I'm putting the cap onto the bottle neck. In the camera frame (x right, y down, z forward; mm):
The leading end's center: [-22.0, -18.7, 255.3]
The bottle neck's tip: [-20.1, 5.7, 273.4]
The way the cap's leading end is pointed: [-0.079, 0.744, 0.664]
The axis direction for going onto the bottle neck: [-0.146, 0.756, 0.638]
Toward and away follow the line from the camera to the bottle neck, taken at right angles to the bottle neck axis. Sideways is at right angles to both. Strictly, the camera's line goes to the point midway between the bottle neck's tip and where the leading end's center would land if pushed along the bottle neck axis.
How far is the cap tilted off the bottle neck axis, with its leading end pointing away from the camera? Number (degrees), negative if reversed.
2

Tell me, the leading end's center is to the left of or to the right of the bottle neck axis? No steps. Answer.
Left

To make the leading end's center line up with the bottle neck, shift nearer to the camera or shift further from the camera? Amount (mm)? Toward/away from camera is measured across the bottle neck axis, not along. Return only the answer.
Nearer, 1.8 mm

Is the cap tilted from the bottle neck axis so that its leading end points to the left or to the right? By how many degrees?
Right, 4°
